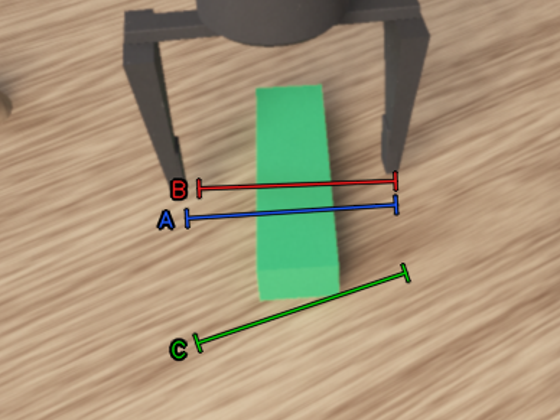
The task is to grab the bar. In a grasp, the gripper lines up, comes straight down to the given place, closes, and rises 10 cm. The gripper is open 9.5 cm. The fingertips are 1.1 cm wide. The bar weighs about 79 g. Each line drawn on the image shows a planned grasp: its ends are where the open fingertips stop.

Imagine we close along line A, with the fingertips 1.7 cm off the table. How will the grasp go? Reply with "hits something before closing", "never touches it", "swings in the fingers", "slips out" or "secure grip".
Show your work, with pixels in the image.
Open fingertips: [187, 218] and [395, 204]
Way in: clear.
The fingers overlap it by 0.3 cm from their tips.
Width at the pads: 3.4 cm
Once gripped, the pads press on it head-on.
Weight: about 79 g
Center of mass: [293, 182], 2.8 cm horizontally from the middle of where it's gripped
The pads can hold that.
Answer: secure grip
